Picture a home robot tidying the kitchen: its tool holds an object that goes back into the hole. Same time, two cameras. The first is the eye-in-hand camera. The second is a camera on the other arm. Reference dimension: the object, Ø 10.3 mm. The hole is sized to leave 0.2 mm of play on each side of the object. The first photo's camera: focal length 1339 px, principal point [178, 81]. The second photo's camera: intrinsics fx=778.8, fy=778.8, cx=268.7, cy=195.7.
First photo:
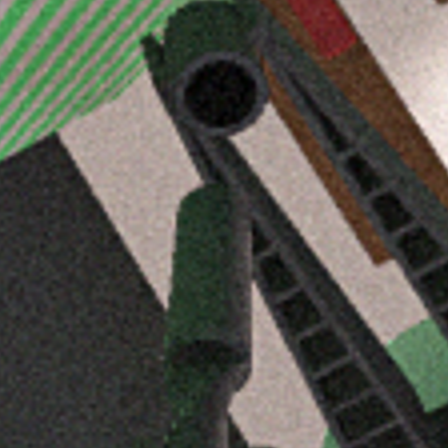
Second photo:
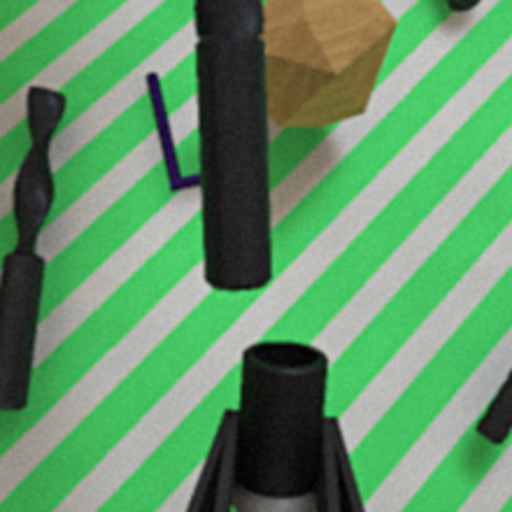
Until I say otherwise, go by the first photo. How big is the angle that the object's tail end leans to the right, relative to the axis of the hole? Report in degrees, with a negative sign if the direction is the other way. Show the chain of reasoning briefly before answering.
Leading end at [213, 213]
30 mm back along its center line: [208, 335]
If it were straight, that would be at [238, 335]
The difference has a component of 29.0 px to the left
At about 8.45 px/mm, that's 29.0 / 8.45 = 3.4 mm
Its tail end leans asin(3.4 / 30) = 7° that way, so its leading end points to the right
Answer: -7
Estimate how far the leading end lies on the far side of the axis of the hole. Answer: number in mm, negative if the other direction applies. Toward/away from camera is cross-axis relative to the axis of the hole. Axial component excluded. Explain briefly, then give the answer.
The first photo: leading end at [213, 213], hole at [220, 94]
The second photo: leading end at [238, 285], hole at [285, 354]
Let g be the gap along the axis, d the offset away from the first photo's camera, and s the offset to the right in the first photo
s ≈ -4.7 mm
In the first photo it looks 15.7 mm out along the axis: 0.41 g + 0.91 d + 0.03 s = 15.7
In the second photo it looks 9.6 mm out along the axis: 0.94 g - 0.34 d - 0.1 s = 9.6
Solving: g = 13.8 mm, d = 11.2 mm
Answer: 11.2
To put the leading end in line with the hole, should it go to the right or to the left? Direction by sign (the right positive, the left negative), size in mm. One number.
4.7
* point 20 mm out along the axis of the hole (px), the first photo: [236, 155]
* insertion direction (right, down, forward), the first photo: [-0.07, -0.39, 0.92]
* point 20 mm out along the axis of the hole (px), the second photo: [294, 235]
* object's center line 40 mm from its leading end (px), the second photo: [229, 14]
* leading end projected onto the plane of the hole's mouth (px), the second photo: [233, 372]
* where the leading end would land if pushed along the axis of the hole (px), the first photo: [204, 168]
